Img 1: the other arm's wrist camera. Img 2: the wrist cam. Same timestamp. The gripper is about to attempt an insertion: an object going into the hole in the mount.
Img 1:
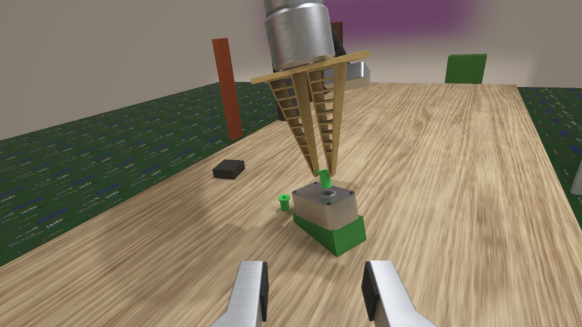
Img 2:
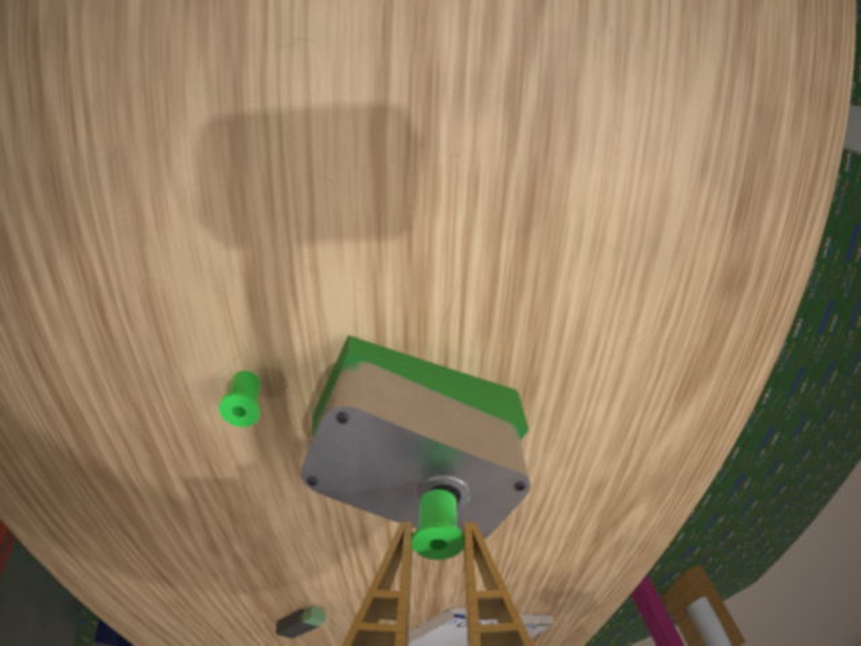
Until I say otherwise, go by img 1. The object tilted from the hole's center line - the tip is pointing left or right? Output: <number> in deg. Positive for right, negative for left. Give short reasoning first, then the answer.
Tip at (326,186)
10 mm back along its center line: (325,178)
If it were straight, that would be at (324,178)
The difference has a component of 0.2 px right
At about 0.88 px/mm, that's 0.2 / 0.88 = 0.2 mm
Its back end leans asin(0.2 / 10) = 1° that way, so its tip points left
Final answer: -1
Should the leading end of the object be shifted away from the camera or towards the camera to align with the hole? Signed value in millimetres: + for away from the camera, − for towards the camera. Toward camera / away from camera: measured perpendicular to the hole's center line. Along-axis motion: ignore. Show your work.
Img 1: tip at (326,186), hole at (327,193)
Img 2: tip at (438,502), hole at (443,496)
Let g be the gap along the axis, d the offset away from img 1's camera, and s the offset to the right in img 1
s ≈ 0.1 mm
In img 1 it looks 7.6 mm out along the axis: 0.93 g + 0.36 d = 7.6
In img 2 it looks 2.1 mm out along the axis: 0.73 g - 0.61 d - 0.3 s = 2.1
Solving: g = 6.5 mm, d = 4.3 mm
Final answer: -4.3
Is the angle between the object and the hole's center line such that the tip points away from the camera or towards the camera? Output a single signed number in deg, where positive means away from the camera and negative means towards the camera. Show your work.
If it were straight, the object would be seen about 70° from end-on
It's seen about 73° from end-on
Its back end leans 73 - 70 = 3° away from the camera, so its tip points towards the camera
Final answer: -3
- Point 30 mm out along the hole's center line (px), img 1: (323,168)
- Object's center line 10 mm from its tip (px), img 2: (438,523)
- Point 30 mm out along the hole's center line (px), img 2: (444,565)
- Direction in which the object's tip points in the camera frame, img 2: [0.00, -0.39, 0.92]
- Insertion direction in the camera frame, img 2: [0.00, -0.44, 0.90]
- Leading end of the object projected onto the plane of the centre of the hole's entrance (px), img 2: (438,489)
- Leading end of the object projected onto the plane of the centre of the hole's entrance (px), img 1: (327,192)
